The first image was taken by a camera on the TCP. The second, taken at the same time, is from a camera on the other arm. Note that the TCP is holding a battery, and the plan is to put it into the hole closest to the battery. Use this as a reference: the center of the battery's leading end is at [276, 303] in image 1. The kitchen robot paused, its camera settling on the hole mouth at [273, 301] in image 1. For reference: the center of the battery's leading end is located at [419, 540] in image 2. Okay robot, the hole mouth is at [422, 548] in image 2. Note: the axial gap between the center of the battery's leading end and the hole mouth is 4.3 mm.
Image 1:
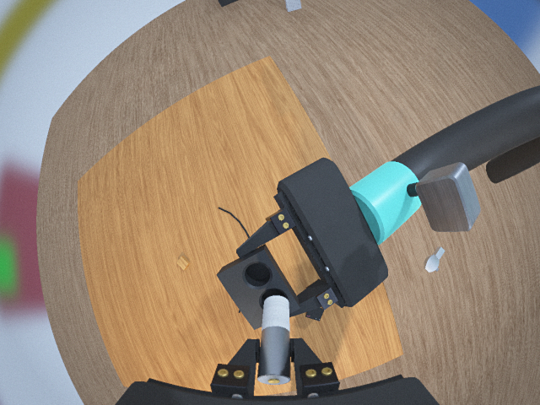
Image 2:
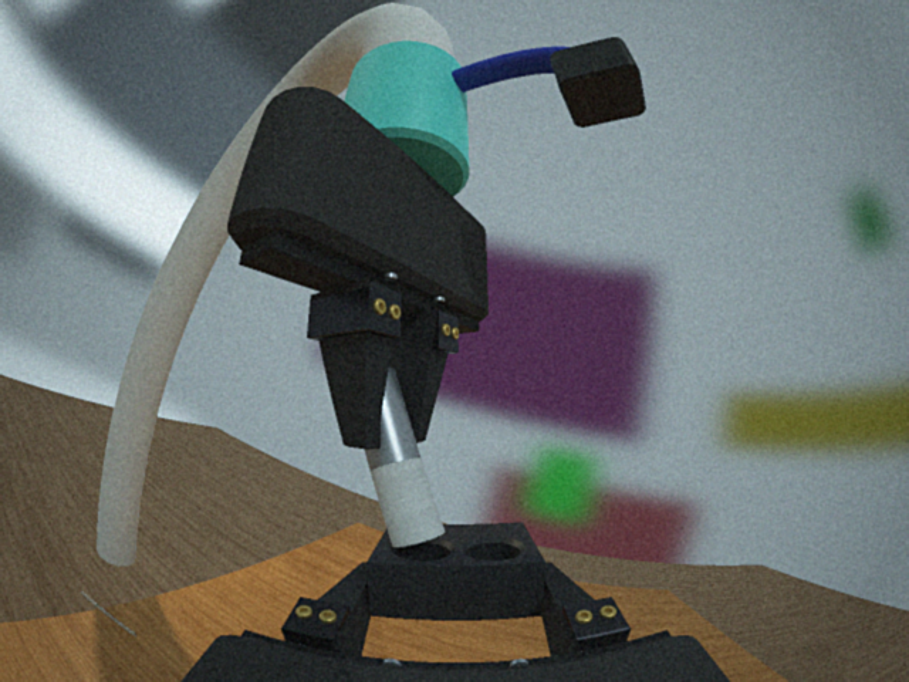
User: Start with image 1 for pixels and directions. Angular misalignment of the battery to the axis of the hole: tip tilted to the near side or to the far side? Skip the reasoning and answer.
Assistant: near side
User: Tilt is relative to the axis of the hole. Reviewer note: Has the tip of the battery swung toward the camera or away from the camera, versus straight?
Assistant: The tip has swung 22° toward the camera.
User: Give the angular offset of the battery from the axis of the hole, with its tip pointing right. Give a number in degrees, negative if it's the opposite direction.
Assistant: 2
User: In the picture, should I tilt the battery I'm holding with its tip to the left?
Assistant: Yes
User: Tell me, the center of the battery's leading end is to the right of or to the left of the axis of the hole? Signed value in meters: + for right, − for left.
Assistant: 0.0024
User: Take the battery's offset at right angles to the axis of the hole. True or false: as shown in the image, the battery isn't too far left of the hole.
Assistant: True
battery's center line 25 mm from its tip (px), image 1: [275, 327]
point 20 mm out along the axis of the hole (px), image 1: [273, 312]
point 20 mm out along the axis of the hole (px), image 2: [422, 501]
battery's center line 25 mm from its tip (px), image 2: [400, 480]
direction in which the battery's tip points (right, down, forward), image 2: [0.31, 0.87, -0.39]
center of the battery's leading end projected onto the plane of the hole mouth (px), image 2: [419, 549]
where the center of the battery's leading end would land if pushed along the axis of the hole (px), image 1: [276, 301]
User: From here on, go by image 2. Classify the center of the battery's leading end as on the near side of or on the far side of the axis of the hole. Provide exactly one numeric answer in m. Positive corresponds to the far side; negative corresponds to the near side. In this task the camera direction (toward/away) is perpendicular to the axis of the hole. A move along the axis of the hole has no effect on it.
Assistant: -0.0020
